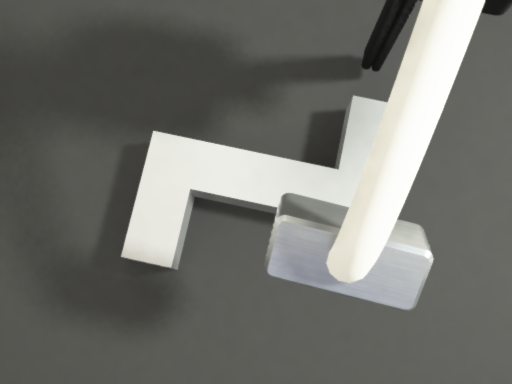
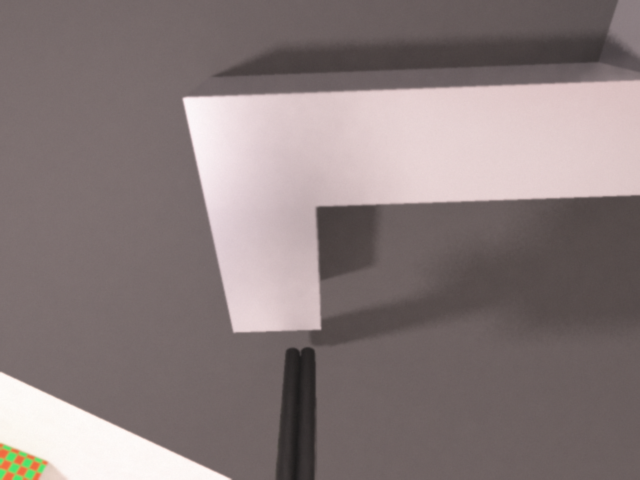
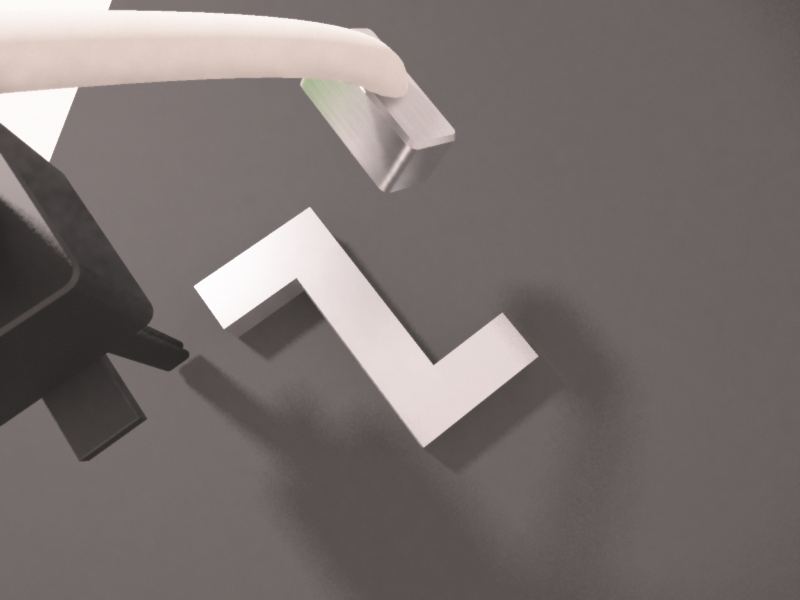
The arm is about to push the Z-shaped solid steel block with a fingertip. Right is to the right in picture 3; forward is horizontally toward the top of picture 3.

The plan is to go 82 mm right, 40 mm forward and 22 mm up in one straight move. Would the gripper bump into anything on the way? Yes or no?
Yes
